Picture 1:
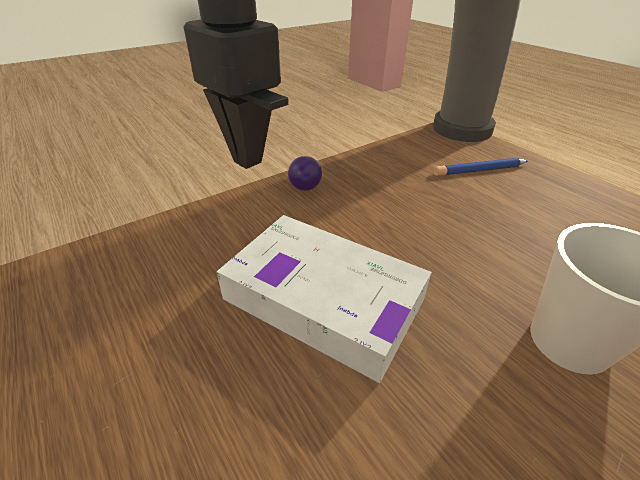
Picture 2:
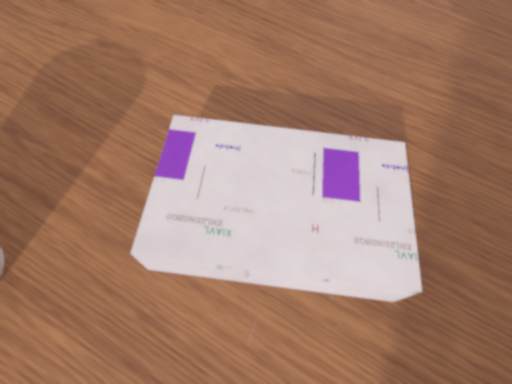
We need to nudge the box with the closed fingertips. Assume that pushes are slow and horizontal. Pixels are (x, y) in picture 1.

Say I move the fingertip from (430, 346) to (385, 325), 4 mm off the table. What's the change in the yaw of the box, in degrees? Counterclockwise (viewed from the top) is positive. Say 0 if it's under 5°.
0
